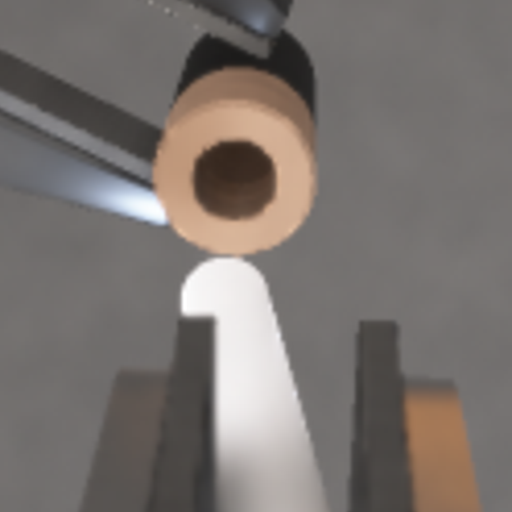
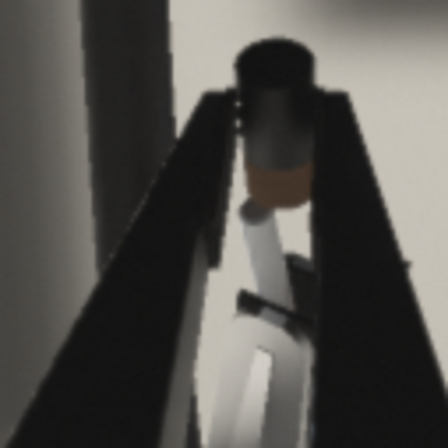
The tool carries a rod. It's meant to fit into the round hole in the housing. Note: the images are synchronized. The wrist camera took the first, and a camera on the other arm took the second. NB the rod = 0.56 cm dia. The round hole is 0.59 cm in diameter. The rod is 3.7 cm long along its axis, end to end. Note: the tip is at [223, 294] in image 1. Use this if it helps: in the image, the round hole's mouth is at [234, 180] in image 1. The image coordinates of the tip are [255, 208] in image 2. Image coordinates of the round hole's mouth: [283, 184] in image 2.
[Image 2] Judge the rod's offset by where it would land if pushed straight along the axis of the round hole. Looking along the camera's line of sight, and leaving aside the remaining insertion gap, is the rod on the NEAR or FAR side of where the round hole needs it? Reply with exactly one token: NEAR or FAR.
FAR
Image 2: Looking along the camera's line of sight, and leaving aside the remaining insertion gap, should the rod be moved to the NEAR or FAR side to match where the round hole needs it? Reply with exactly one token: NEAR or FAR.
NEAR
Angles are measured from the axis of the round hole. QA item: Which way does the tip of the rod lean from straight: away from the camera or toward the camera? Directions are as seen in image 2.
The tip leans 7° toward the camera.
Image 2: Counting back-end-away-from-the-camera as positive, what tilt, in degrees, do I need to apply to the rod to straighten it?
-7 degrees
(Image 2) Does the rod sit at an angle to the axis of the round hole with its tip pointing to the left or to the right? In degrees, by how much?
4° left
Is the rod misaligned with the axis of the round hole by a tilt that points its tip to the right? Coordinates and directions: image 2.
no
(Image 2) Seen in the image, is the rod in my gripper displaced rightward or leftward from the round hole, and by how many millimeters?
Leftward, 5 mm
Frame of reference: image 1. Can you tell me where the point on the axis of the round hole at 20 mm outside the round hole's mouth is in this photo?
[217, 301]
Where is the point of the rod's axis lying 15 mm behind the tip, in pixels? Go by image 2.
[267, 261]
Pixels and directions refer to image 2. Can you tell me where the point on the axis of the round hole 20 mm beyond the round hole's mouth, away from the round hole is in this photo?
[290, 271]
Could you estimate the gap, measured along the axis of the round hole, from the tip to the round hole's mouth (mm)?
7
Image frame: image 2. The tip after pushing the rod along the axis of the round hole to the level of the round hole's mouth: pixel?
[252, 175]
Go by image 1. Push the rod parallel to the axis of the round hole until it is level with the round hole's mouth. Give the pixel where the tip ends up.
[229, 251]
